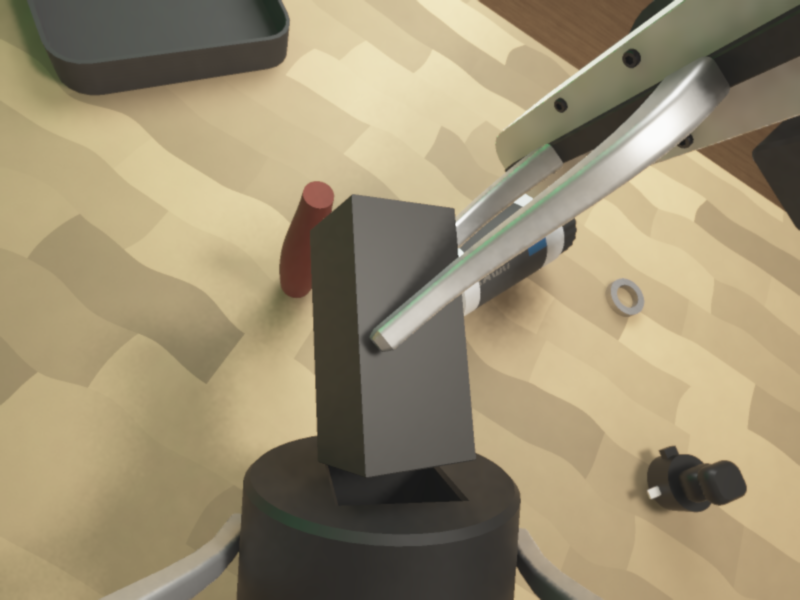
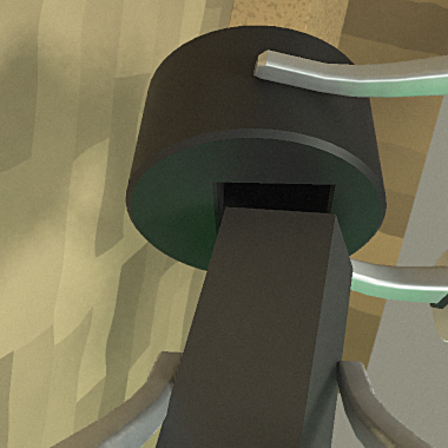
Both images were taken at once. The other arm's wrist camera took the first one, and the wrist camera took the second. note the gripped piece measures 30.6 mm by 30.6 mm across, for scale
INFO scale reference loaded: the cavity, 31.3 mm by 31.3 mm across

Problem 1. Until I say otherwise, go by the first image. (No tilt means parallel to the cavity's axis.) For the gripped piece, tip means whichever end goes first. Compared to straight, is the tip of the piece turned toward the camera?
Yes
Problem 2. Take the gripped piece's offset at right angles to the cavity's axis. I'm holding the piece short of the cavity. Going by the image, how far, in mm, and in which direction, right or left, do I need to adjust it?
0.8 mm, left
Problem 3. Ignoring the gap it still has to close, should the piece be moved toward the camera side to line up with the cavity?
No
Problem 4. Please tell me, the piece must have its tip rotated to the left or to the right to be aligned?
To the left.
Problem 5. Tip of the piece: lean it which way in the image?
Left
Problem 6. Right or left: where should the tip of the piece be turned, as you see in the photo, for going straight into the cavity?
left
